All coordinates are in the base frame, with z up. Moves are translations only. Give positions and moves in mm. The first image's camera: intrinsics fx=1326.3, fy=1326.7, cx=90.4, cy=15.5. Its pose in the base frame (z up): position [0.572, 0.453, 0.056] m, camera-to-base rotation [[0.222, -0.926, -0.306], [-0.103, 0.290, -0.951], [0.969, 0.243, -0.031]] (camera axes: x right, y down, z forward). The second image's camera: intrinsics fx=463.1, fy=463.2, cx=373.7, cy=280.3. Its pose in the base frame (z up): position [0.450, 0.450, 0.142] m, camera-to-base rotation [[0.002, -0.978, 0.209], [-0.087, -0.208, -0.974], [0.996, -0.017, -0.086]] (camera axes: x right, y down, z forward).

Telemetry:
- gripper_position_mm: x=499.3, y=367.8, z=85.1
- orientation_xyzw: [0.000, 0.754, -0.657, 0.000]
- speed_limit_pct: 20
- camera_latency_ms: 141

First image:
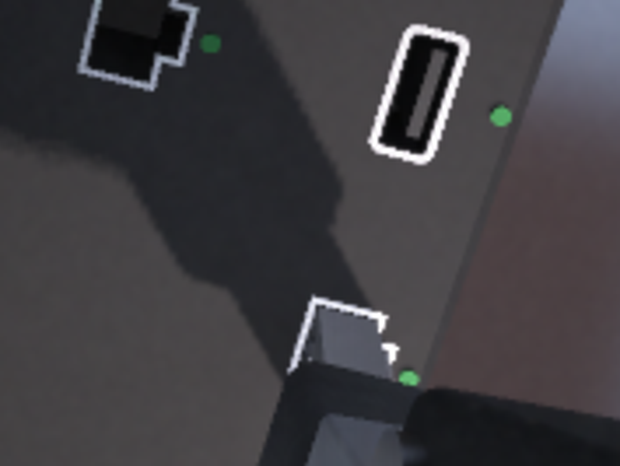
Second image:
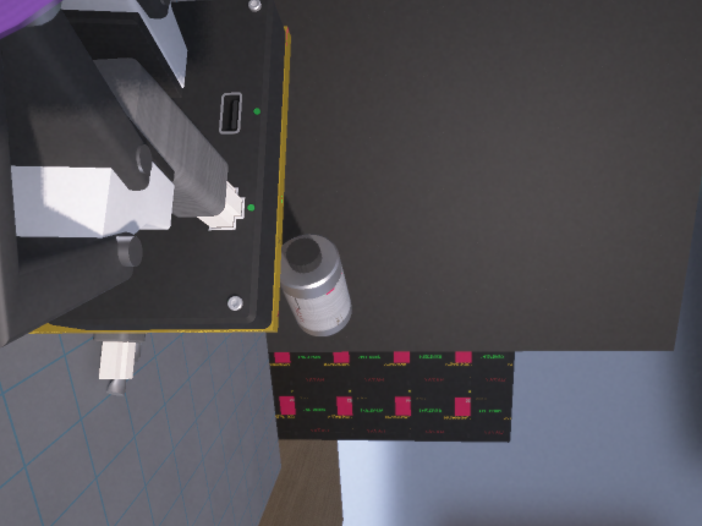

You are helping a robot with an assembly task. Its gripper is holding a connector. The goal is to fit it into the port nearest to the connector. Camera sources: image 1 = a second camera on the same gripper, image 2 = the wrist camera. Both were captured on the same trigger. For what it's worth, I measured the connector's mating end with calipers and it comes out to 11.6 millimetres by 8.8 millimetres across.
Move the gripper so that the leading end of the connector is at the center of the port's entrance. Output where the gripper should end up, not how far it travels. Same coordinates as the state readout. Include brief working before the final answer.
Now at x=499.3, y=367.8, z=85.1
Move by x=0.0, y=-0.2, z=0.0
x: 499.3 + 0.0 = 499.3
y: 367.8 - 0.2 = 367.6
z: 85.1 + 0.0 = 85.1
Answer: x=499.3, y=367.6, z=85.1
